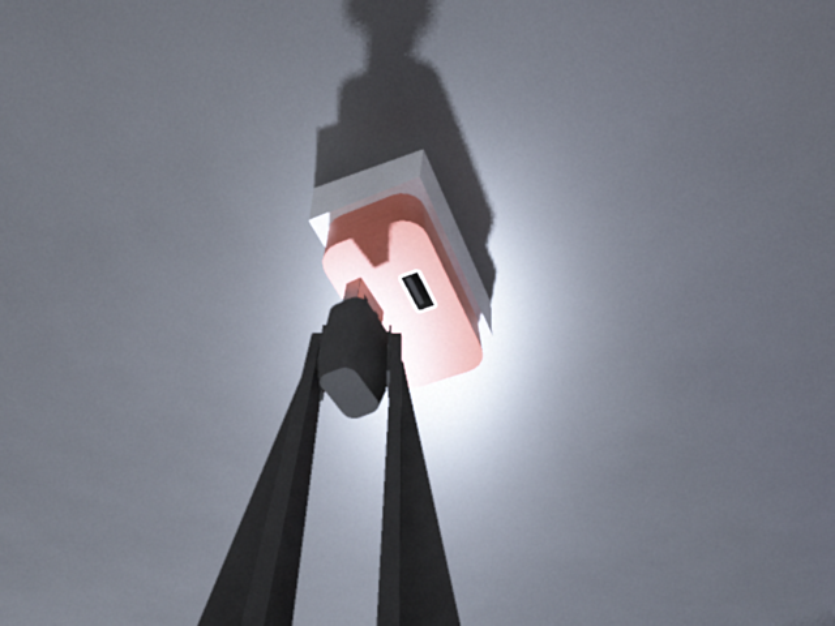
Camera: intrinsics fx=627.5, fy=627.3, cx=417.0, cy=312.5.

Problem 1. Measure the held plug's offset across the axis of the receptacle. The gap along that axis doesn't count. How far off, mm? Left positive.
13.7 mm

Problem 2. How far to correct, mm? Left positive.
-13.7 mm

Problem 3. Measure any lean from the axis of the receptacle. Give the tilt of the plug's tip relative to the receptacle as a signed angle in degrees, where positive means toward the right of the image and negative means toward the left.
+3°

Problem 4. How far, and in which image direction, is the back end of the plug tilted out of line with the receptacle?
3° to the left

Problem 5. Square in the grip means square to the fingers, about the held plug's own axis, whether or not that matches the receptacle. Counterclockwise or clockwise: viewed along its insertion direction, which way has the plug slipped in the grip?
It has slipped counterclockwise in the grip.

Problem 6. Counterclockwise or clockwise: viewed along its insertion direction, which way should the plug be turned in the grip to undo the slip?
It should be turned clockwise in the grip.

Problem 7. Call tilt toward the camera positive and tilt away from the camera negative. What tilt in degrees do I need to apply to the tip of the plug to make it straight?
+3°

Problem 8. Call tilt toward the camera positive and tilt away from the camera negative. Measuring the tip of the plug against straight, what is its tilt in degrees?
-3°

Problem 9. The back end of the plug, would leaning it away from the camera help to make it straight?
Yes

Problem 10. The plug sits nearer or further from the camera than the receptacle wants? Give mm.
Nearer, 4.3 mm.

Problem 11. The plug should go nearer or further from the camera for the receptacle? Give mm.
Further, 4.3 mm.

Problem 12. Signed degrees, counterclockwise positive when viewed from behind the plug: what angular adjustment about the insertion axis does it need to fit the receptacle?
-5

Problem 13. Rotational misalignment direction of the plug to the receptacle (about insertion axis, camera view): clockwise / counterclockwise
counterclockwise

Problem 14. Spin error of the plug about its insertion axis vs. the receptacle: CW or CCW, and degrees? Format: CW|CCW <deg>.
CCW 5
